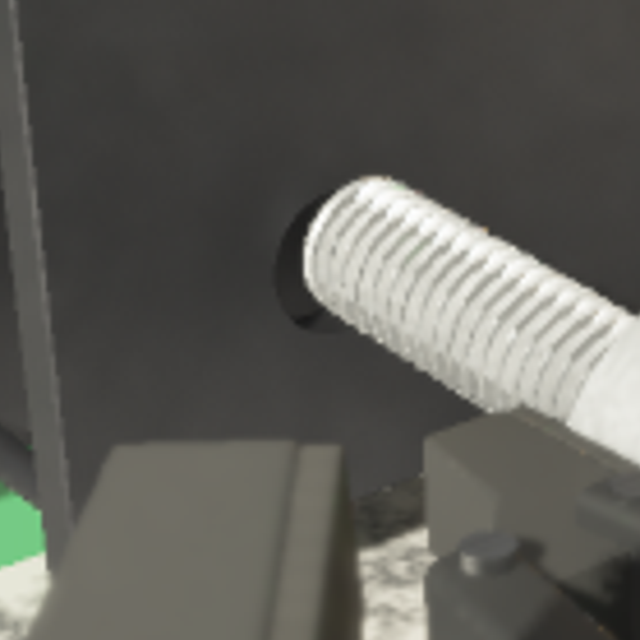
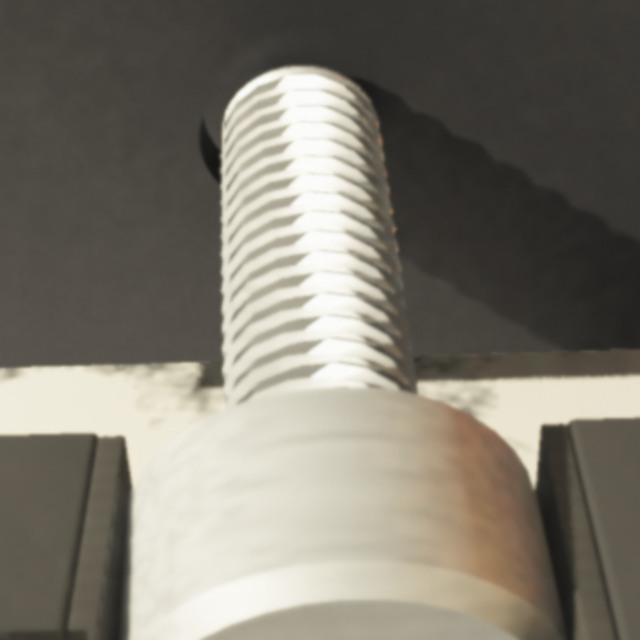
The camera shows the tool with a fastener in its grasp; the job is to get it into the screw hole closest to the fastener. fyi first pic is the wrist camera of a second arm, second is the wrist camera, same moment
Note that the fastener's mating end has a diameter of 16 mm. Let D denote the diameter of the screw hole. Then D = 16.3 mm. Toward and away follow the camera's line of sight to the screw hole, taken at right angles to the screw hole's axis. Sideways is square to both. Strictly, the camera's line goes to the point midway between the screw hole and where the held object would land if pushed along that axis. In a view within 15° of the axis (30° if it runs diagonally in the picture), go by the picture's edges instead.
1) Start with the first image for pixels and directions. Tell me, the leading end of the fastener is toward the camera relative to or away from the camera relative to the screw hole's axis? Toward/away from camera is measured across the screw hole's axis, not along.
Away
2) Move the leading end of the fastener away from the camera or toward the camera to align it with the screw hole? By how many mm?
Toward, 0.6 mm
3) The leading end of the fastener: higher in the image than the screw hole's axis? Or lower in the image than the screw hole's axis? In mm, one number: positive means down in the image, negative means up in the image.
-2.9
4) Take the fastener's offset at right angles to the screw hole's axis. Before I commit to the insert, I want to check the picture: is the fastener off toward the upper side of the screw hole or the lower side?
It's off toward the upper side in the picture.
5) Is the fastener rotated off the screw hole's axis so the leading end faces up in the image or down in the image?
Up
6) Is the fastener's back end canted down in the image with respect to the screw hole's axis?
Yes
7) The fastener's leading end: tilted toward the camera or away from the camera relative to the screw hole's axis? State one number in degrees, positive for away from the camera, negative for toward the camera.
-6
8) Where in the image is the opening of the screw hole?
(338, 262)
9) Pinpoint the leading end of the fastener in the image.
(358, 242)
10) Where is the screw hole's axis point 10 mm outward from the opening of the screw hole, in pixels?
(390, 287)
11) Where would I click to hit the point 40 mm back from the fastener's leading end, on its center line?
(606, 391)
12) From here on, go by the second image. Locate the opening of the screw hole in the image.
(279, 140)
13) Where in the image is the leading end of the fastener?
(299, 127)
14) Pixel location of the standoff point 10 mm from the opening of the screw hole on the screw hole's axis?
(278, 193)
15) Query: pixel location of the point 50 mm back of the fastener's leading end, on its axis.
(331, 531)
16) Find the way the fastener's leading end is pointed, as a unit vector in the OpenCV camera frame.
[-0.03, -0.67, 0.74]
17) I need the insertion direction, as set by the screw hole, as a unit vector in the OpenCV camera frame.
[0.02, -0.58, 0.82]
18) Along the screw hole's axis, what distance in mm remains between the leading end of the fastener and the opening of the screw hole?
1.1 mm
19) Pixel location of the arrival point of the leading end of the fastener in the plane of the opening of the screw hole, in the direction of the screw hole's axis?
(299, 122)
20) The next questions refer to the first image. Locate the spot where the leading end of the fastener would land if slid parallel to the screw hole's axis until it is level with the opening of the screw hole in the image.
(353, 239)
